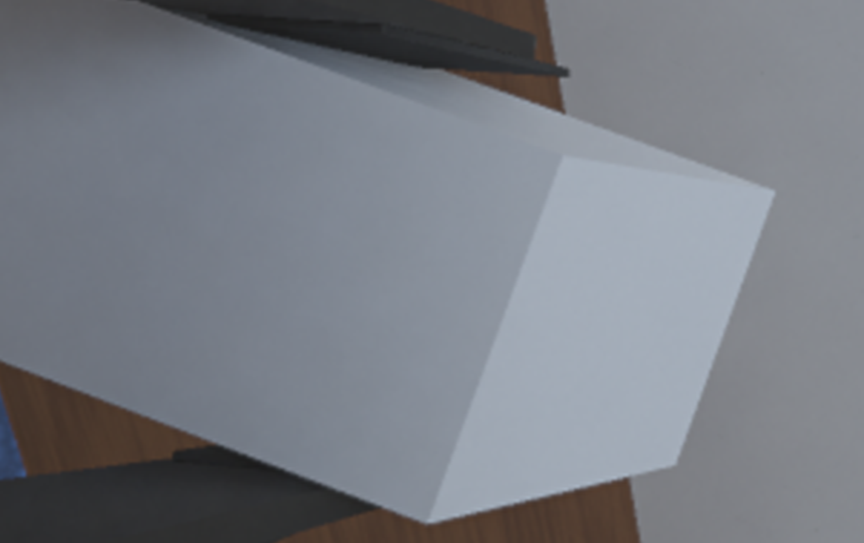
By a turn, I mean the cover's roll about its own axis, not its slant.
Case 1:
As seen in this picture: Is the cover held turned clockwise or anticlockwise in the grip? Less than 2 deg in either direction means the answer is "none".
clockwise

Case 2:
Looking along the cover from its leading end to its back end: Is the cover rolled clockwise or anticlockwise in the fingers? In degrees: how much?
16 deg anticlockwise

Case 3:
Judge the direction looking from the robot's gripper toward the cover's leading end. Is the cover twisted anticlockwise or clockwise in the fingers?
clockwise

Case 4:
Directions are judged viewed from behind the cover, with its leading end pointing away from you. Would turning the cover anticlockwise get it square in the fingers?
yes
